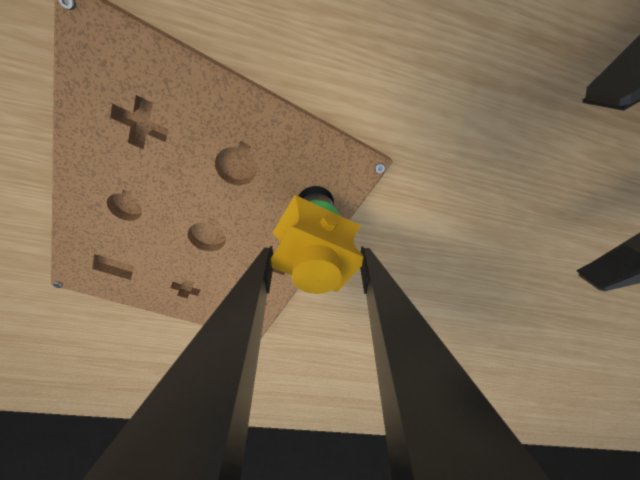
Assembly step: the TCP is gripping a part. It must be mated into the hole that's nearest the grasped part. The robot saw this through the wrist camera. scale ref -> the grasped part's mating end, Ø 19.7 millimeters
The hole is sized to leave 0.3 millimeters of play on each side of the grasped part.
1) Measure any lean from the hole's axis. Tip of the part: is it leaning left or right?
Right.
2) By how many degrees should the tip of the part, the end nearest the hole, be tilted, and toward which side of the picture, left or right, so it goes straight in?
2.7° to the left
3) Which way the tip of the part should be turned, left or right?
It should be turned to the left.
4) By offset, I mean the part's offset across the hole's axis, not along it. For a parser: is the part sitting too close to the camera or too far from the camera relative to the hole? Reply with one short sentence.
It is too far from the camera.
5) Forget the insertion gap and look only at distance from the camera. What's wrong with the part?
Too far from the camera.
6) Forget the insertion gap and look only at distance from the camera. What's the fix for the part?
Move it toward the camera.
